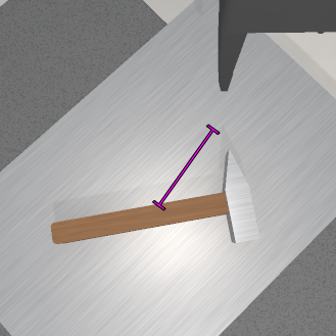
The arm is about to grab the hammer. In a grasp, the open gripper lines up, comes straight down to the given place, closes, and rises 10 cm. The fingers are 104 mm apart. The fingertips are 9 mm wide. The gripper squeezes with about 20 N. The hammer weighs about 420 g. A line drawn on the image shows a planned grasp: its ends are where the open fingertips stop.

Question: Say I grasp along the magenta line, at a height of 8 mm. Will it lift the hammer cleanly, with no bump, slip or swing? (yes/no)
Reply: no
